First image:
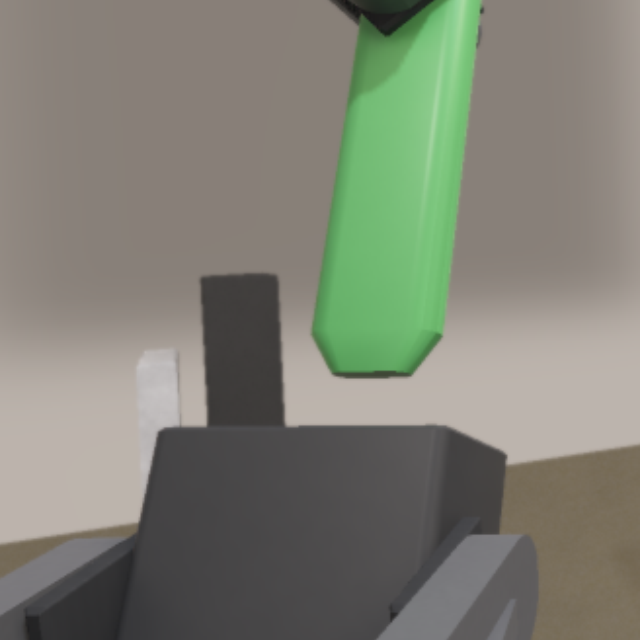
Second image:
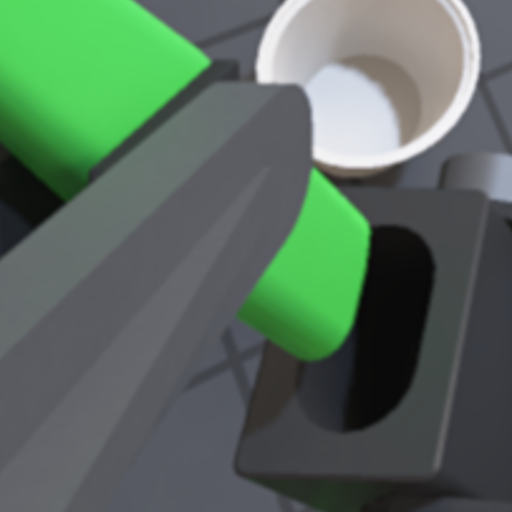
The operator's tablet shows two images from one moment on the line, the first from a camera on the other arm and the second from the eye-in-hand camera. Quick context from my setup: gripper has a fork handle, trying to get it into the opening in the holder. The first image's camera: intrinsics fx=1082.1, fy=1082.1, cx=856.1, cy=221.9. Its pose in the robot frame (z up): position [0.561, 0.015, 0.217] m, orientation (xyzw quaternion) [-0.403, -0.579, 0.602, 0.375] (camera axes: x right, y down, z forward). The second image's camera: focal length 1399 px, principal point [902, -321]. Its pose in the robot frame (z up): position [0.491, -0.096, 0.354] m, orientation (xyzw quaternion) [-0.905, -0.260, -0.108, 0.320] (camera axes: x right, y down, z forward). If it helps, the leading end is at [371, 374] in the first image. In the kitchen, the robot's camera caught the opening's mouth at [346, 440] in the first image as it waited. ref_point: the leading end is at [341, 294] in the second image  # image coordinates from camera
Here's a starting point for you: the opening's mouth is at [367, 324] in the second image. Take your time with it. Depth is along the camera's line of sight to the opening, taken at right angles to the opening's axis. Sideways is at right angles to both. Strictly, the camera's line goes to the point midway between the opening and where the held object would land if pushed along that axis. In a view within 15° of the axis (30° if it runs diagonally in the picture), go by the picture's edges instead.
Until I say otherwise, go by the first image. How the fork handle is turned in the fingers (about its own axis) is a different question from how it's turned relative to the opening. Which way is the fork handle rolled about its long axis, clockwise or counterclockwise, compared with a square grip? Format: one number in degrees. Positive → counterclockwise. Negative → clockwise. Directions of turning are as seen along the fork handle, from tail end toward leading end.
0
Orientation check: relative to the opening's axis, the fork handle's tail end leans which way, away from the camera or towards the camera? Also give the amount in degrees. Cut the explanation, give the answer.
Away, 1 degree
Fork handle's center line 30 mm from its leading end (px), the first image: [408, 102]
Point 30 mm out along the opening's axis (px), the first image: [389, 154]
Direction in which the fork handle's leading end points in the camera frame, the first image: [0.02, 0.94, -0.34]
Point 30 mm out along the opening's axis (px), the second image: [263, 234]
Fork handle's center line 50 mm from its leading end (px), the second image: [111, 105]
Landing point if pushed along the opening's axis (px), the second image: [360, 311]
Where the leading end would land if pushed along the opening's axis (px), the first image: [362, 441]
